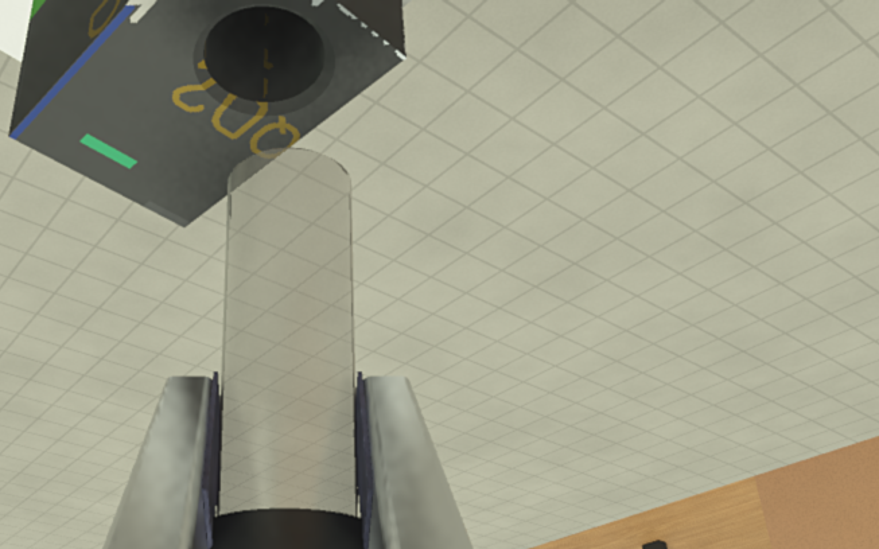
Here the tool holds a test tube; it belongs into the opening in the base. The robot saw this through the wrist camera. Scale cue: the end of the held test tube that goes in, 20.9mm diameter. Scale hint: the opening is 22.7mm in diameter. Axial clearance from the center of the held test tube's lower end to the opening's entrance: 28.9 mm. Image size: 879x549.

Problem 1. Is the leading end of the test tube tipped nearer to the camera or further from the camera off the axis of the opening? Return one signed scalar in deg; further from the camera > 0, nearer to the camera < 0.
-6
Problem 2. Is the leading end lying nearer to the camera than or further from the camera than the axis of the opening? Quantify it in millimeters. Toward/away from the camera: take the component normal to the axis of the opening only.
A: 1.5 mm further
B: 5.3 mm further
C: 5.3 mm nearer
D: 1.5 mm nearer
D
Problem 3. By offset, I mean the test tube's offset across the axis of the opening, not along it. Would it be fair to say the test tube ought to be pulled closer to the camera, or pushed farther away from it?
pushed
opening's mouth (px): [264, 64]
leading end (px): [289, 181]
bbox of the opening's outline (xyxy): [202, 13, 324, 109]
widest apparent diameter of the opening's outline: 122 px
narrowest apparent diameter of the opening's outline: 95 px
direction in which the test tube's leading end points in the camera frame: [0.01, -0.94, 0.34]
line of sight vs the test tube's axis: 56°
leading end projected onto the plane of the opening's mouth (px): [289, 58]
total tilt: 6°
